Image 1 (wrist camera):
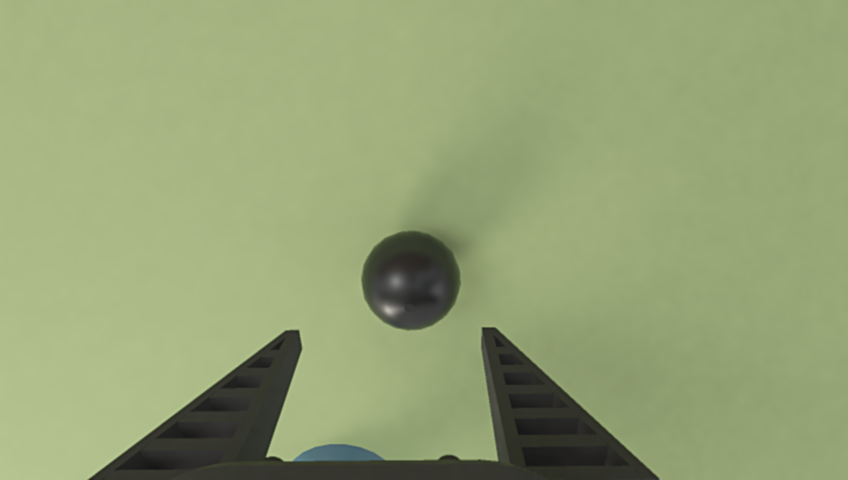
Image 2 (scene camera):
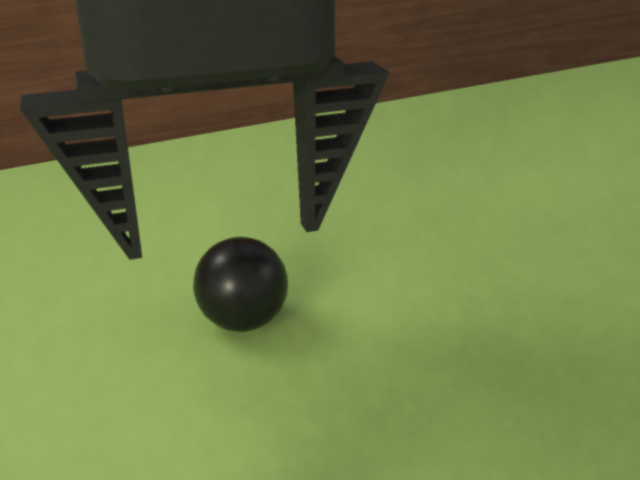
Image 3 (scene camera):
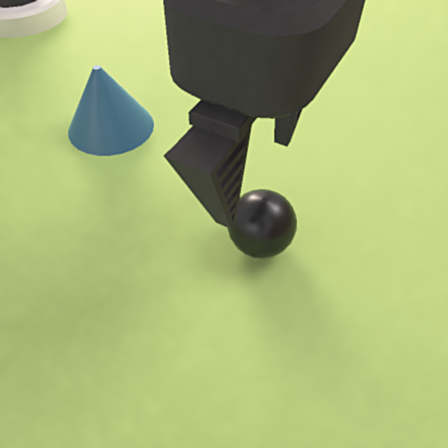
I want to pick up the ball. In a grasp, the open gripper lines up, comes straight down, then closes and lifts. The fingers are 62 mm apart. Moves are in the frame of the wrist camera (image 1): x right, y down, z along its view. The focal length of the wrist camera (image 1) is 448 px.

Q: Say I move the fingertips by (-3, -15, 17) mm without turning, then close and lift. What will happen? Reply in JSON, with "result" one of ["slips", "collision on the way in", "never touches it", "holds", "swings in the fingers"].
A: {"result": "holds"}

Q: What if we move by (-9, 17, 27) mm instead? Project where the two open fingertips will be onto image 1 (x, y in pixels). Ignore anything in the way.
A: (296, 367) and (449, 365)
